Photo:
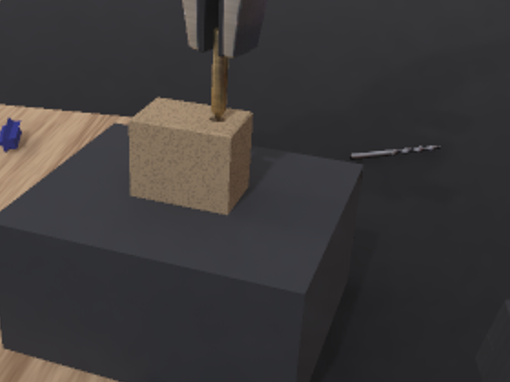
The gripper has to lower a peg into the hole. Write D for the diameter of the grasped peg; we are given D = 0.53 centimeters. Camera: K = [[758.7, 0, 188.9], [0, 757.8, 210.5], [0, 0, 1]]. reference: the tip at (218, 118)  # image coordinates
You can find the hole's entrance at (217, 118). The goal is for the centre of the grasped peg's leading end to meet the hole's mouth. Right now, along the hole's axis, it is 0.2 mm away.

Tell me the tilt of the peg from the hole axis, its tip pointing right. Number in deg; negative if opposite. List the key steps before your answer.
Tip at (218, 118)
20 mm back along its center line: (220, 62)
If it were straight, that would be at (220, 62)
The difference has a component of 0.6 px right
At about 2.95 px/mm, that's 0.6 / 2.95 = 0.2 mm
Its top leans asin(0.2 / 20) = 1° that way, so its tip points left
=> -1
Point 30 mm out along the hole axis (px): (220, 34)
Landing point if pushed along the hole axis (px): (218, 118)
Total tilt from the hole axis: 2°
